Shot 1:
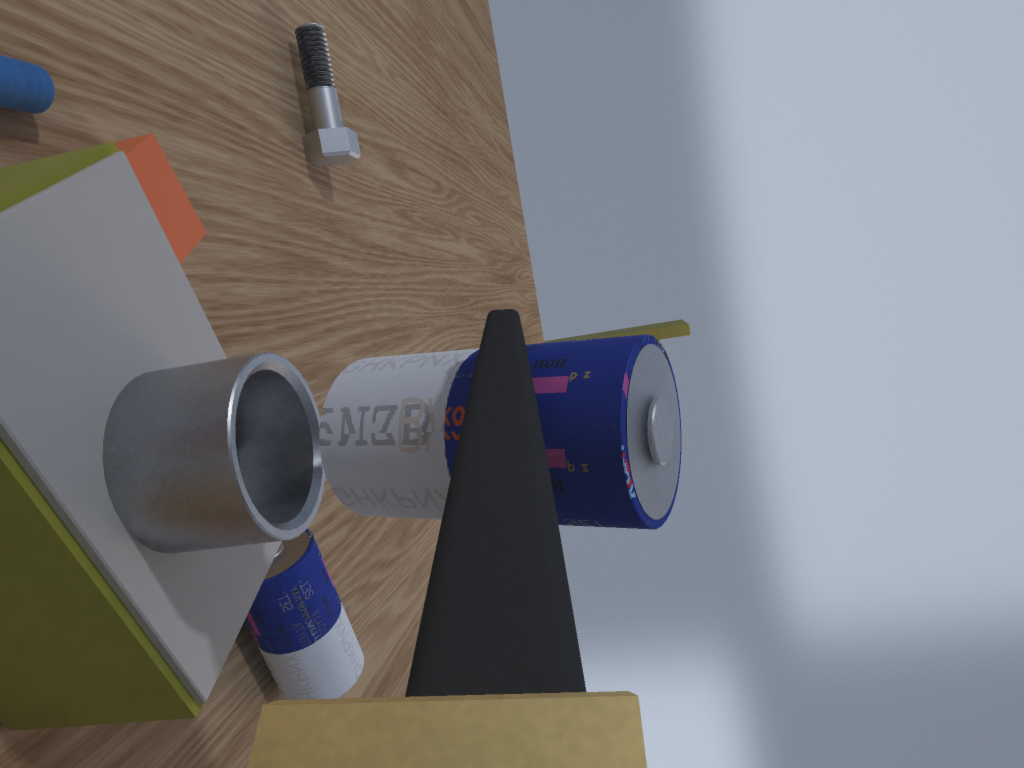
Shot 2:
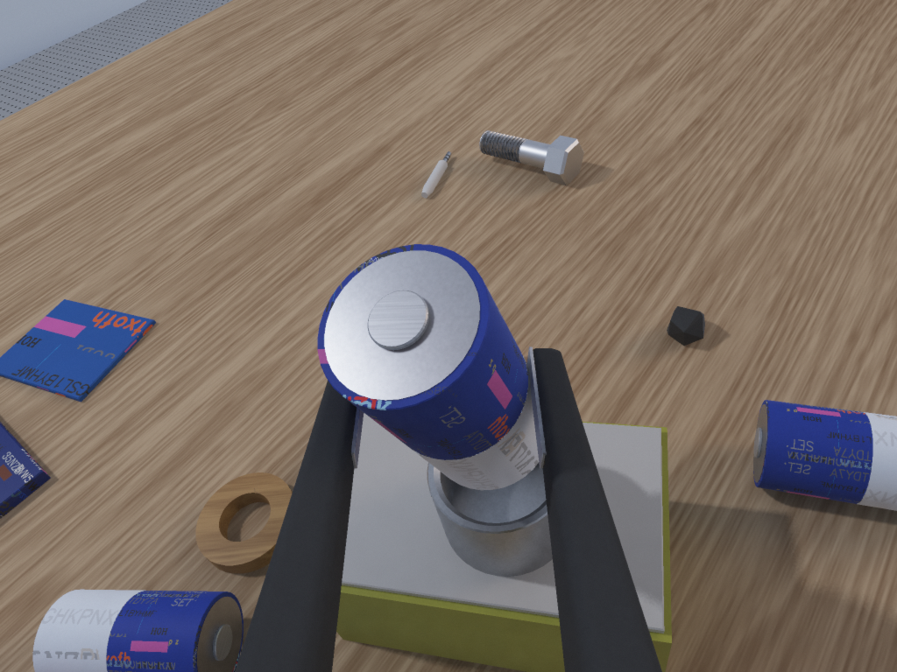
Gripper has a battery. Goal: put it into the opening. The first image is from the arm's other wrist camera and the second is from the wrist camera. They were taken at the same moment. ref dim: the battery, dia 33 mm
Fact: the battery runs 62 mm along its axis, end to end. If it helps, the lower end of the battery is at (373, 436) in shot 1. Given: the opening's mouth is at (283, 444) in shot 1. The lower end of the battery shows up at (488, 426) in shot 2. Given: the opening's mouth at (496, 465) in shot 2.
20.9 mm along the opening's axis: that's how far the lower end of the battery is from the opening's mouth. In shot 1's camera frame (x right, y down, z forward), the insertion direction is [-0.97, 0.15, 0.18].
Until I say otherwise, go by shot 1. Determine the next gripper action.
Swing the battery's back end 5 deg up in the image and 18 deg farther from the camera, pivoting on its tip. Move the battery 1.0 mm up in the image and 0.8 mm farther from the camera. Then push it straight in.
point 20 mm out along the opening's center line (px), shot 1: (370, 432)
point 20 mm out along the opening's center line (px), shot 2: (488, 424)
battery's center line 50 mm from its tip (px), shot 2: (421, 346)
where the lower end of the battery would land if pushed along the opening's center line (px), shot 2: (497, 469)
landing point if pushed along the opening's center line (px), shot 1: (282, 449)
